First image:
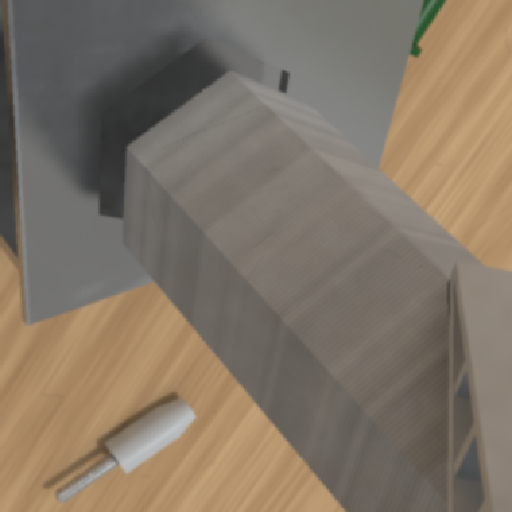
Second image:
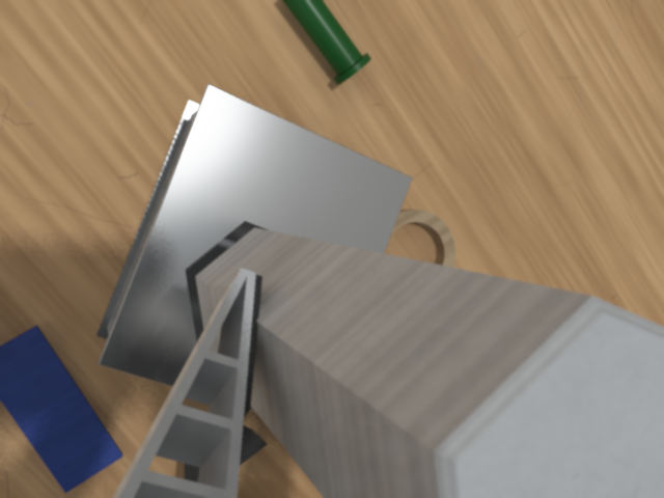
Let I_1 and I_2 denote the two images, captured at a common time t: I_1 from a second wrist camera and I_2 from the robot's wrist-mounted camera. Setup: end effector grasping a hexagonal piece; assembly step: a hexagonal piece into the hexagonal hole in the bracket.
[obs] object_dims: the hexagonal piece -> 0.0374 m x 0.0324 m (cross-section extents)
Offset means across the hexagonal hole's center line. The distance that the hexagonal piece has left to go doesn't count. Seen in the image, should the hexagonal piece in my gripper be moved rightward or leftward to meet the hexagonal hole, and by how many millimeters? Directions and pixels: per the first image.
Rightward, 0.9 mm
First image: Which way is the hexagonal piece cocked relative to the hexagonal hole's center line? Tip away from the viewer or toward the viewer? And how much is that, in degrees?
toward, 1°
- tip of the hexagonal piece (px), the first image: [212, 166]
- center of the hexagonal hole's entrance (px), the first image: [197, 141]
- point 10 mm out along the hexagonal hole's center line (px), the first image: [230, 177]
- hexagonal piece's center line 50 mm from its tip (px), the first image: [411, 374]
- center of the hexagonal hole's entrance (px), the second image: [255, 294]
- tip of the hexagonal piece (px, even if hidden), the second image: [264, 300]
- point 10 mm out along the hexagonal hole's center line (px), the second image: [265, 300]
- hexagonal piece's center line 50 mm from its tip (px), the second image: [329, 339]
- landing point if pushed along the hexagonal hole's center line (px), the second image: [259, 297]
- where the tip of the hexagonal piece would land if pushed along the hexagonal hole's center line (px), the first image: [194, 147]
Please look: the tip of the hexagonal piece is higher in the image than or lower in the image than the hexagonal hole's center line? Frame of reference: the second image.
lower
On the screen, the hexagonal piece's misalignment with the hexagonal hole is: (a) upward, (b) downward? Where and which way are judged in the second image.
(b) downward
